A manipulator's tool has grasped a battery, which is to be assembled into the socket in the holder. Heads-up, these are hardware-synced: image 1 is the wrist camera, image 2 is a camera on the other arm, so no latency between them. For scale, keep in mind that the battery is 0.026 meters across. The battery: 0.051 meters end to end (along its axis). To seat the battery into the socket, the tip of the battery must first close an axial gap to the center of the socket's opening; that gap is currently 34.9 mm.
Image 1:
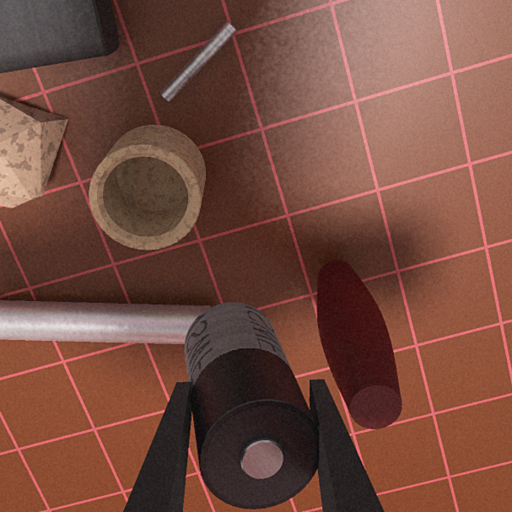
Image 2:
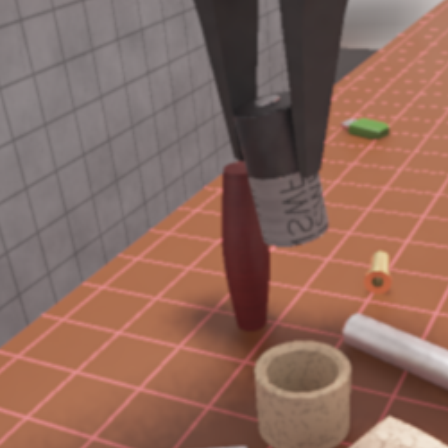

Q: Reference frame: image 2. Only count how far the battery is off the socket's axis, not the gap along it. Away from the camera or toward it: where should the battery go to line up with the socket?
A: Toward it
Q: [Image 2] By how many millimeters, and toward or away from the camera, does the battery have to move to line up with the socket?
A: 41.6 mm toward the camera.
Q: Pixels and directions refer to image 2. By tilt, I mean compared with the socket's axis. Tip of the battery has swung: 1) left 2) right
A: 2
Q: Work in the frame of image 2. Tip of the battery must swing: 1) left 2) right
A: 1
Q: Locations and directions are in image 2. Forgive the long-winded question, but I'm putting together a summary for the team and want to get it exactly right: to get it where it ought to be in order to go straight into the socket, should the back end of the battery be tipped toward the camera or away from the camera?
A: Toward
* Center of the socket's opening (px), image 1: [144, 199]
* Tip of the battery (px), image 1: [230, 344]
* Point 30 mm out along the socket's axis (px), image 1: [128, 236]
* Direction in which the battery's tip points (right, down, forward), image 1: [-0.16, -0.23, 0.96]
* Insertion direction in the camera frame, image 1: [-0.01, -0.32, 0.95]
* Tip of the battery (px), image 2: [296, 232]
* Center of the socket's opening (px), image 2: [302, 367]
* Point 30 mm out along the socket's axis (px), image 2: [300, 298]
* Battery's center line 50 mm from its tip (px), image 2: [267, 103]
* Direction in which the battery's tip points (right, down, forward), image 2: [0.24, 0.80, 0.55]
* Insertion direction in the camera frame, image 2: [0.07, 0.80, 0.60]
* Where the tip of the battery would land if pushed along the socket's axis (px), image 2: [298, 308]
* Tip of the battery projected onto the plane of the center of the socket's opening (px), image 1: [232, 287]
